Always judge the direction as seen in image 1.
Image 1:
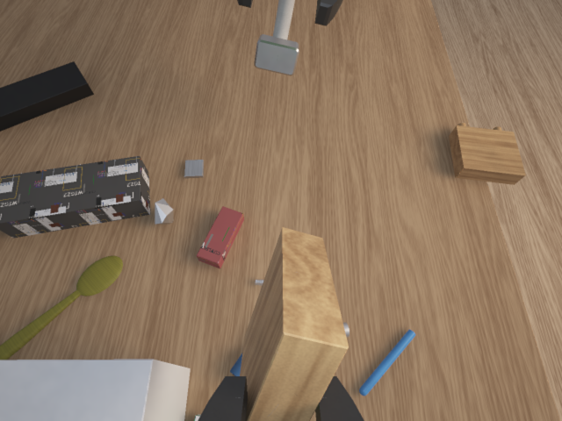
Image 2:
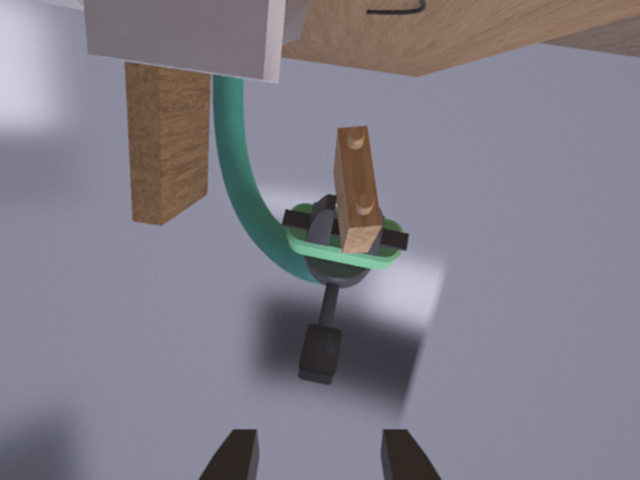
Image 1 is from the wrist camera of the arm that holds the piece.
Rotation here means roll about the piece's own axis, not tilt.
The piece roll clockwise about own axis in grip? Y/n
Yes

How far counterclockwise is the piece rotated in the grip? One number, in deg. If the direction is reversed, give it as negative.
-17
